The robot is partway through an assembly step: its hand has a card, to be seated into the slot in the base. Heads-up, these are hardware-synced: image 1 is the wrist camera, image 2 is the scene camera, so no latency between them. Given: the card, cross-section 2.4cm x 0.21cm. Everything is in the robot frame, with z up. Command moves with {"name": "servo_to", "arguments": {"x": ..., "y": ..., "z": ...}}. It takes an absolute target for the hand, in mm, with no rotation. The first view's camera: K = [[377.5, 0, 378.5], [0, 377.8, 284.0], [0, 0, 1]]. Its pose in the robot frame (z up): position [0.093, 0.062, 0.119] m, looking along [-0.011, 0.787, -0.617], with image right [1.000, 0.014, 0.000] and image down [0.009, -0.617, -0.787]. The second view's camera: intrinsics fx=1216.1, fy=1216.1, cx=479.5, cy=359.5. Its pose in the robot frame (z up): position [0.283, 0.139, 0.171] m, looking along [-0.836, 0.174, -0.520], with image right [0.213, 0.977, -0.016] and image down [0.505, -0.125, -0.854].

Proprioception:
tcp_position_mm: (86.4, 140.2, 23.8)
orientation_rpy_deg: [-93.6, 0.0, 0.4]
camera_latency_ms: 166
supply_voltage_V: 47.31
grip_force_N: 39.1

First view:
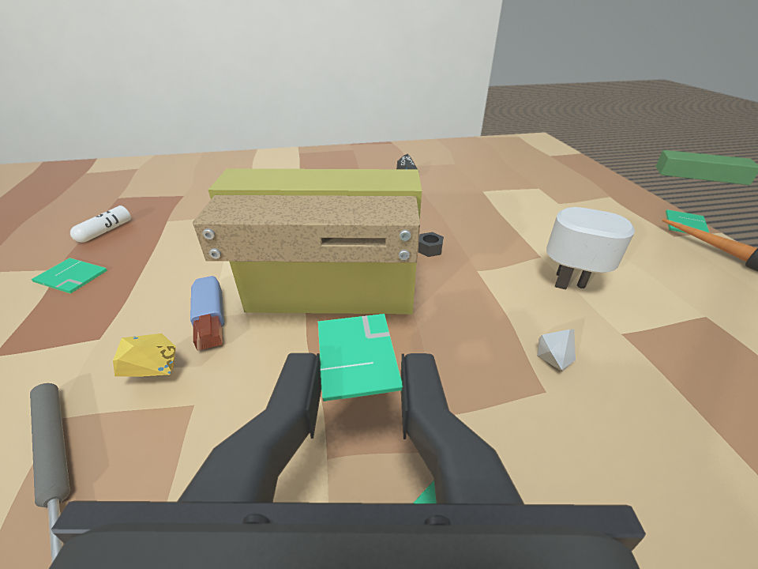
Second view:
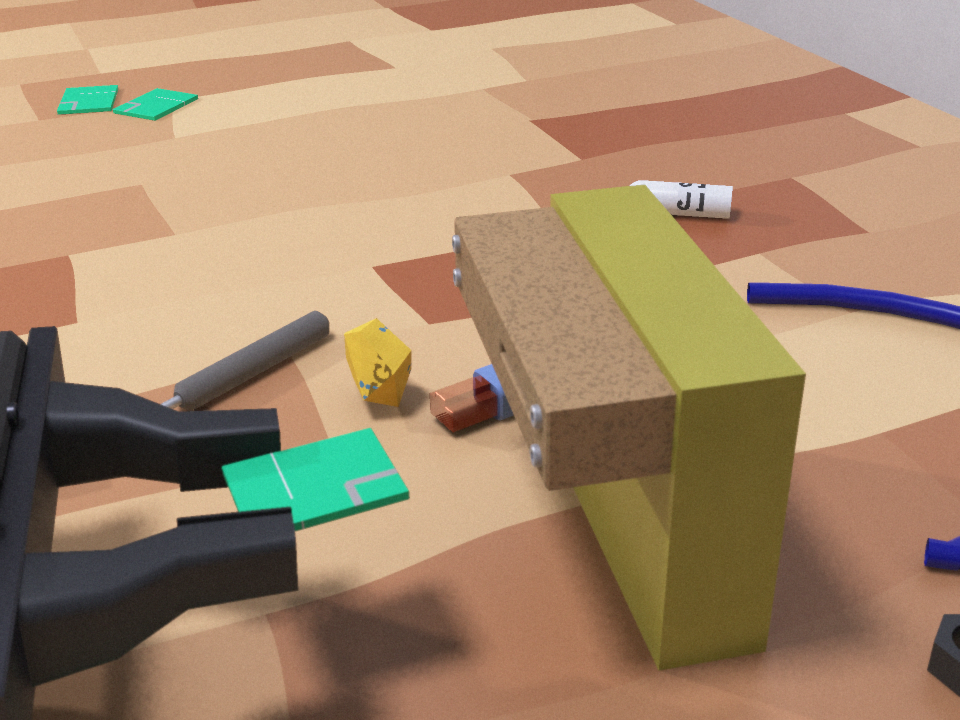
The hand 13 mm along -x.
{"name": "servo_to", "arguments": {"x": 73.4, "y": 140.2, "z": 23.8}}

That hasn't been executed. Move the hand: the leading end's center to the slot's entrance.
{"name": "servo_to", "arguments": {"x": 86.1, "y": 166.4, "z": 40.1}}
